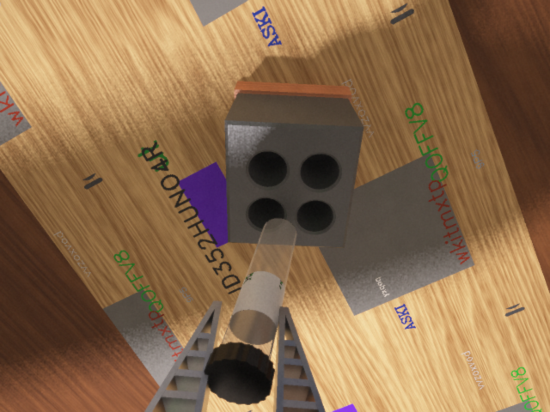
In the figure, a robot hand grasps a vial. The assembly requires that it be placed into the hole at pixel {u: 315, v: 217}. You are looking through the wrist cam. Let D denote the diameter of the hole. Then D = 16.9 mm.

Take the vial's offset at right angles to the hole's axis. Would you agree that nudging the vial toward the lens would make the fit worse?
No

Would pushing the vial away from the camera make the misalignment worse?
Yes

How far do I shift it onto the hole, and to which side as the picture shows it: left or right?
16 mm to the right

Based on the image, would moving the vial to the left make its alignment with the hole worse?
Yes

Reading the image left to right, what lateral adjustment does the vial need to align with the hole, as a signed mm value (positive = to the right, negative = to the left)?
+16 mm

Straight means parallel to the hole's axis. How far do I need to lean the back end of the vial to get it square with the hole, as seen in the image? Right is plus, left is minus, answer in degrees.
8°

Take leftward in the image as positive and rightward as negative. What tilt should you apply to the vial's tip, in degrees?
8°

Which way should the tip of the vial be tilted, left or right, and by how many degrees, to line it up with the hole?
Left, 8 degrees
